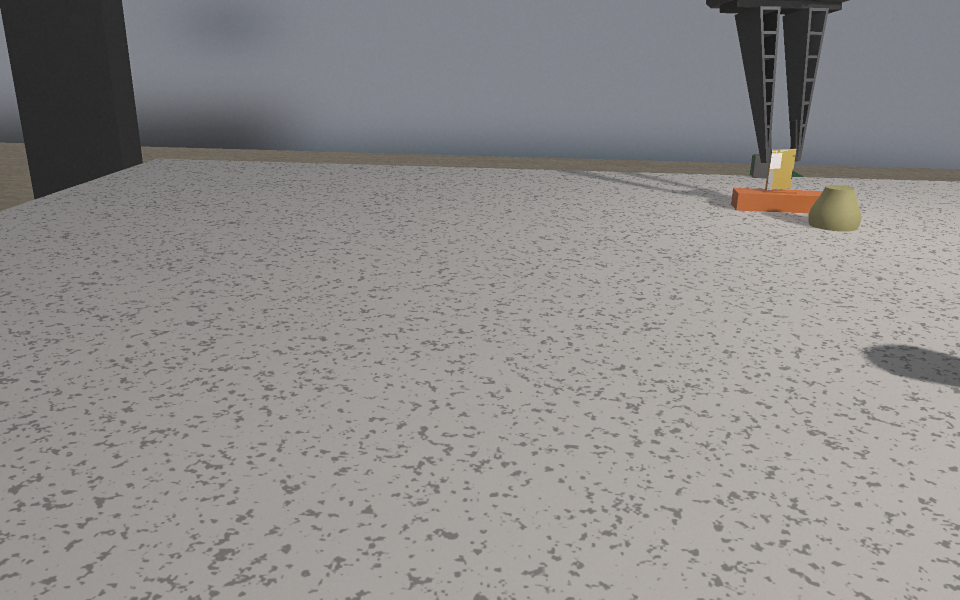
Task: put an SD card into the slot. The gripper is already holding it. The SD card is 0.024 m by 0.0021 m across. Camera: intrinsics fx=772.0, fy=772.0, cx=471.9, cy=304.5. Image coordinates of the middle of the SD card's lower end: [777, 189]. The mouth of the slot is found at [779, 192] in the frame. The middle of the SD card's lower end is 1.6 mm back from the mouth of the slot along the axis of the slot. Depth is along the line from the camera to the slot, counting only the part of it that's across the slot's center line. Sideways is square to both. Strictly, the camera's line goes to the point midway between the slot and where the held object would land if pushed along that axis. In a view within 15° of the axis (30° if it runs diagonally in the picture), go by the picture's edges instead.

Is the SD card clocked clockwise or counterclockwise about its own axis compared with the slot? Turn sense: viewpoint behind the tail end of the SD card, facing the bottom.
Counterclockwise

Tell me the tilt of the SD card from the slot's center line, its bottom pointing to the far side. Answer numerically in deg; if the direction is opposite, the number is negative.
-1

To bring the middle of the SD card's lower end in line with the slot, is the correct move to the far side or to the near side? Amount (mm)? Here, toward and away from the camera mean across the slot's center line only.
Can't tell exactly from this view: somewhere between 11.0 mm to the near side and 8.0 mm to the far side. I'd look again from closer, or from another side.

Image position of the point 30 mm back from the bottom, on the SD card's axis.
[783, 151]

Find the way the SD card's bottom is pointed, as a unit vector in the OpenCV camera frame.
[-0.01, 0.95, 0.33]

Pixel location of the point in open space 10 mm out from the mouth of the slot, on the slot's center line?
[781, 180]

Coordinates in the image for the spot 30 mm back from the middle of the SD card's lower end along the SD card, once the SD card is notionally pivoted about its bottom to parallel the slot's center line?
[783, 152]

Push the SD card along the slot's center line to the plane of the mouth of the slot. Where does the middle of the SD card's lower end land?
[777, 191]
